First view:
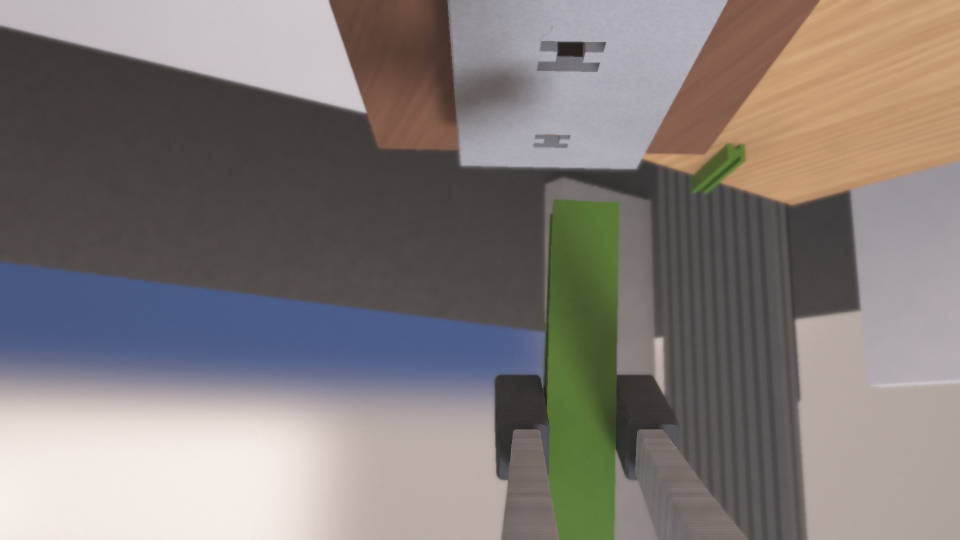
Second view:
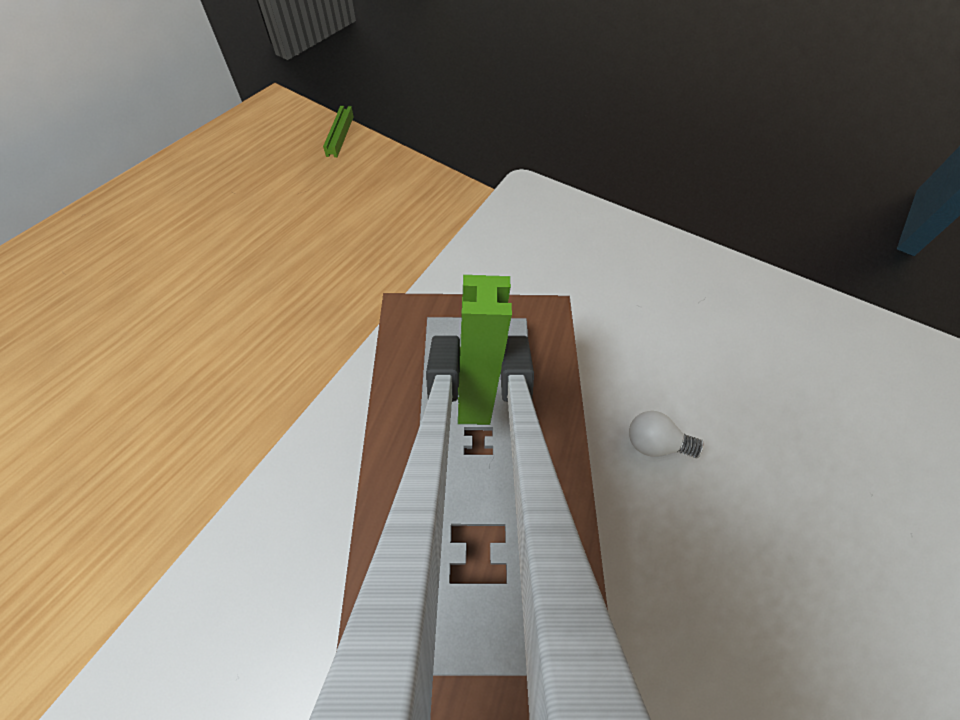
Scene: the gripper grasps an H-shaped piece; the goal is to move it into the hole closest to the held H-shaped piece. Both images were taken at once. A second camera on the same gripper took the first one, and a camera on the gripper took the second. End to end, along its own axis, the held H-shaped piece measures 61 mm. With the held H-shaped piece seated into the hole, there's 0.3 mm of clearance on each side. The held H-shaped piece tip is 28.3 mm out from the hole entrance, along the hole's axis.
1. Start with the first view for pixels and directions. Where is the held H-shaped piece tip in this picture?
[582, 211]

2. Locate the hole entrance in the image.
[570, 57]

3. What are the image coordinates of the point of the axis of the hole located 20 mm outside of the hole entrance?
[570, 164]

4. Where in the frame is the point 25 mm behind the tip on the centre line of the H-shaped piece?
[578, 360]

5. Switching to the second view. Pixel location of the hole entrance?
[478, 440]

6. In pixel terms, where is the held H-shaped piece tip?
[474, 409]

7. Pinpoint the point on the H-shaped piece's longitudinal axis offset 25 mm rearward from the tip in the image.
[478, 373]

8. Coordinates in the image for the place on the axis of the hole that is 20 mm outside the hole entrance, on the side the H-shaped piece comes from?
[479, 418]

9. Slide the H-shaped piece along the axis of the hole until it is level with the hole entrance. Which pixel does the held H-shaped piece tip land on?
[473, 442]

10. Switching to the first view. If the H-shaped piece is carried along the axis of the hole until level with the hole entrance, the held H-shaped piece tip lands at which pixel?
[581, 55]

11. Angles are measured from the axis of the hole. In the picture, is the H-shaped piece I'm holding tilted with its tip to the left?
No

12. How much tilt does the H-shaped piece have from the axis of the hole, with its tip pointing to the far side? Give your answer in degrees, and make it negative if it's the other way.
+1.8

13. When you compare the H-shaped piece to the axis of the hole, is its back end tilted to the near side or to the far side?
near side

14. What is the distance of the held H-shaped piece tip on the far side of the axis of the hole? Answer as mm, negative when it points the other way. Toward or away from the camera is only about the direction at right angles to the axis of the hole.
-0.4

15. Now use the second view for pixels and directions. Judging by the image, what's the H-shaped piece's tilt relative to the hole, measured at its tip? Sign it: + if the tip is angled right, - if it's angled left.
-2.1°

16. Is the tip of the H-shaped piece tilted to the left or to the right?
The tip is tilted to the left.
